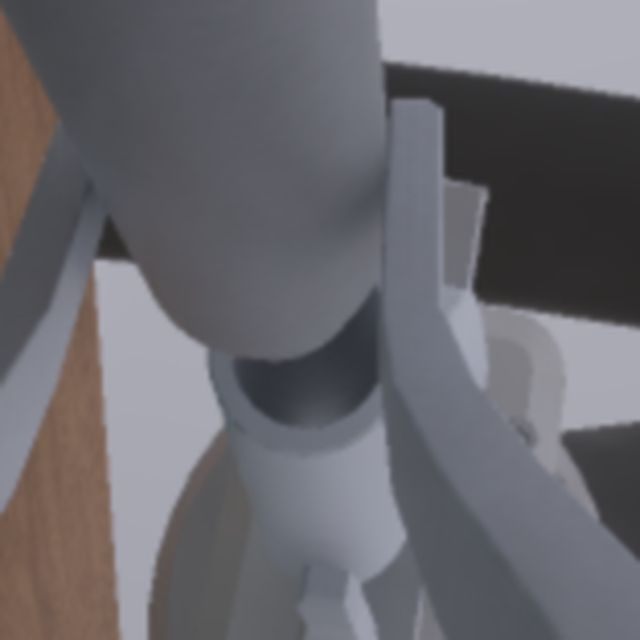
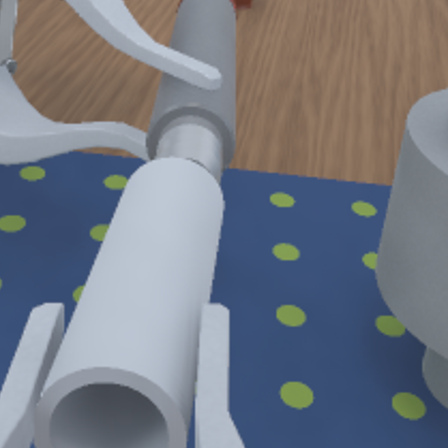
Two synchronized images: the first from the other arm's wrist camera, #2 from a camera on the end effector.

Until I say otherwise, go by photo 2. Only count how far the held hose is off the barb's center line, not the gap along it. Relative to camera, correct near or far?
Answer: Far
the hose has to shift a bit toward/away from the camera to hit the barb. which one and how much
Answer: away, 1.4 mm
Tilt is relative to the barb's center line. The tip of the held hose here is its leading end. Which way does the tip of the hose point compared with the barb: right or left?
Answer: Right
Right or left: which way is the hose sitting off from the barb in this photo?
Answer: left
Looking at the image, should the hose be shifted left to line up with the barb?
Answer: No
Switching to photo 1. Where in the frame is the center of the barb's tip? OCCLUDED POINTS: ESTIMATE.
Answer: [284, 280]
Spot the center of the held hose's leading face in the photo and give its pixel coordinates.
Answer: [310, 337]
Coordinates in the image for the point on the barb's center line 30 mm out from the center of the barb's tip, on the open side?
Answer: [311, 374]
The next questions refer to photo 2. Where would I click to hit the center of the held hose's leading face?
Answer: [173, 202]
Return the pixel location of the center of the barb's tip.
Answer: [185, 183]
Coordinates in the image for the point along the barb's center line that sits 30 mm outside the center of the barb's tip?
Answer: [172, 288]
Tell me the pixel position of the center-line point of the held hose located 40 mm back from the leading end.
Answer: [124, 378]
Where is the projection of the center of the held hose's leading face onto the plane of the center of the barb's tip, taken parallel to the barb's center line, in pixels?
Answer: [177, 174]
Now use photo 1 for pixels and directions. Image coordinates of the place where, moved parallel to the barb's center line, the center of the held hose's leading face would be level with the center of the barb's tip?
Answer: [301, 305]
